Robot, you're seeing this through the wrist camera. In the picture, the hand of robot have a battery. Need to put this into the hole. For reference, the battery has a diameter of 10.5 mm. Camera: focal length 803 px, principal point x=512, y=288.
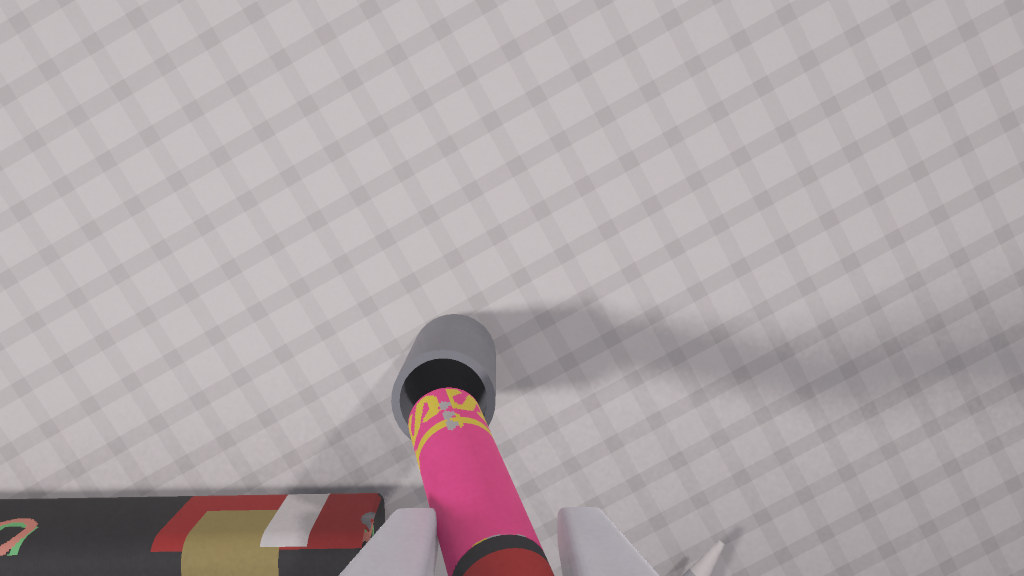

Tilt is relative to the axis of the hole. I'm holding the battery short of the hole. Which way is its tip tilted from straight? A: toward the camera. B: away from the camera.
A
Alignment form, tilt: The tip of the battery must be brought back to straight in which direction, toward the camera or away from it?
The tip must be brought back 9.7° away from the camera.
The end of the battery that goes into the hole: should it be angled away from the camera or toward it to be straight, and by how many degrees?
Away from the camera, 9.7°
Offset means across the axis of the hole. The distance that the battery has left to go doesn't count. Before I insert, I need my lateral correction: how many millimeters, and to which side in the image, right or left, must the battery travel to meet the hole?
0.7 mm, left
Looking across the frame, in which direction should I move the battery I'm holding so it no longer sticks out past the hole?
To the left.
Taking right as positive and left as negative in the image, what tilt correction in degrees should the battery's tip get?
16.2°
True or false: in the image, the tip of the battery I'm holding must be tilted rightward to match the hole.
True
